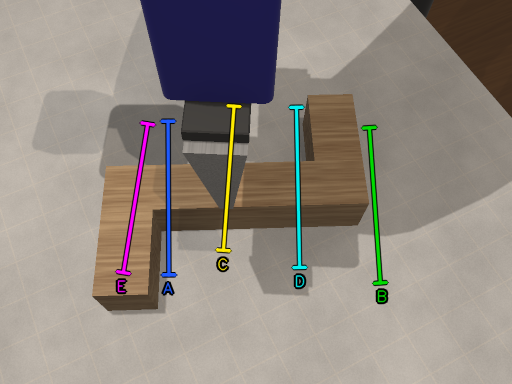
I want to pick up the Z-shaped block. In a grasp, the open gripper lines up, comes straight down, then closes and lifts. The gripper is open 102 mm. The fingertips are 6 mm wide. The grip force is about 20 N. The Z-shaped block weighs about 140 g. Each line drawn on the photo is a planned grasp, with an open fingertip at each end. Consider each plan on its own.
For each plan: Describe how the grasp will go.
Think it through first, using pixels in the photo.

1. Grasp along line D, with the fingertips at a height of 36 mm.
Open fingertips: (299, 267) and (296, 107)
Way in: clear.
Between the pads: nothing. They close 3 mm short of it.
Answer: The fingers miss it, and close on air.

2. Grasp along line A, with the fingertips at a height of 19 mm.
Open fingertips: (168, 121) and (168, 274)
Way in: clear.
The fingers overlap it by 14 mm from their tips.
Width at the pads: 28 mm
Once gripped, the pads press on it head-on.
Weight: about 140 g
Center of mass: (236, 196), 40 mm horizontally from the middle of where it's gripped
The pads can hold that.
Answer: It's held firmly, and lifts cleanly.
